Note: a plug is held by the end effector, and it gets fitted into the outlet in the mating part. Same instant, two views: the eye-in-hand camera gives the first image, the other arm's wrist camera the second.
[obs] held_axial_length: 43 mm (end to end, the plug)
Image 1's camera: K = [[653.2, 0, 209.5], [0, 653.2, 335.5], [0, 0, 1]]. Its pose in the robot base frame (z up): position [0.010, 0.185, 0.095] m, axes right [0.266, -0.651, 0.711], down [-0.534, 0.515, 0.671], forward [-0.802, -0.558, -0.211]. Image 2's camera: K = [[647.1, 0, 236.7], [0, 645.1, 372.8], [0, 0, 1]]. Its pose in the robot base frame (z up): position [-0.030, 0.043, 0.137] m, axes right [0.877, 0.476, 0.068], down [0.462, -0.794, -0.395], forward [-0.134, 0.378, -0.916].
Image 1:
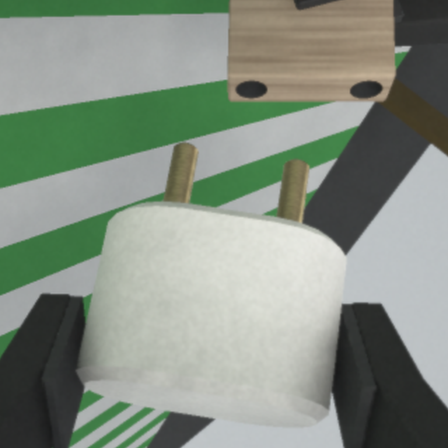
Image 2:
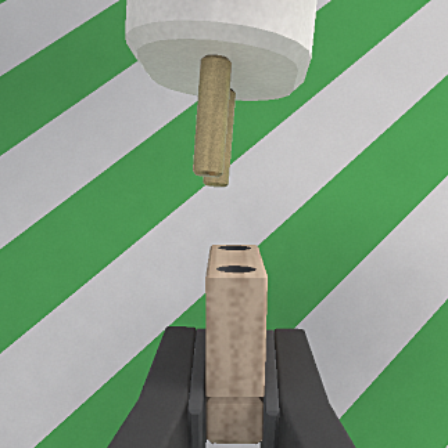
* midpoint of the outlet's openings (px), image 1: [308, 89]
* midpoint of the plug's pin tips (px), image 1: [241, 156]
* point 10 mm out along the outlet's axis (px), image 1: [308, 145]
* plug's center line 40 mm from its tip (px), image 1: [203, 385]
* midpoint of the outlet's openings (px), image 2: [235, 257]
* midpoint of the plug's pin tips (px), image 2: [211, 181]
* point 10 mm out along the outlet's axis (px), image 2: [236, 187]
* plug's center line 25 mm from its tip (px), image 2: [225, 9]
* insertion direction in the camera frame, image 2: [-0.01, 0.94, 0.33]
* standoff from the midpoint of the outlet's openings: 10.1 mm
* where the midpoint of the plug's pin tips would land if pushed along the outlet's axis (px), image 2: [211, 246]
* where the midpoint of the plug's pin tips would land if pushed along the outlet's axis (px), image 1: [242, 101]
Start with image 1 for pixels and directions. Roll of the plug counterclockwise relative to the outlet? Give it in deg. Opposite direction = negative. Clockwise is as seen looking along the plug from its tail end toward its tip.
-3
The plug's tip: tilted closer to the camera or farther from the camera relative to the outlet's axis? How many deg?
farther, 5 deg
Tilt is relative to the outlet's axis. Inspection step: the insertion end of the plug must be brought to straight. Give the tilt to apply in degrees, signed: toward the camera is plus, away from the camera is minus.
5°
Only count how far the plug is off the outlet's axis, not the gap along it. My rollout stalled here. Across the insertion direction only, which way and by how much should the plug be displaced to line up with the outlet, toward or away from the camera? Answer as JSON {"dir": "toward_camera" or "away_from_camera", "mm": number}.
{"dir": "toward_camera", "mm": 3.1}
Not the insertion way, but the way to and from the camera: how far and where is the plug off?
3.1 mm too far from the camera
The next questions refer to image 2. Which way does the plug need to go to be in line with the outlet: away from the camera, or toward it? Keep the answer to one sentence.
It needs to go toward the camera.
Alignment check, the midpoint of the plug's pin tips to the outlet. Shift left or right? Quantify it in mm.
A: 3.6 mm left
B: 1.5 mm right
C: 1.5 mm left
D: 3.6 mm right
D
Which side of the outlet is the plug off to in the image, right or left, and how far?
Left, 3.6 mm
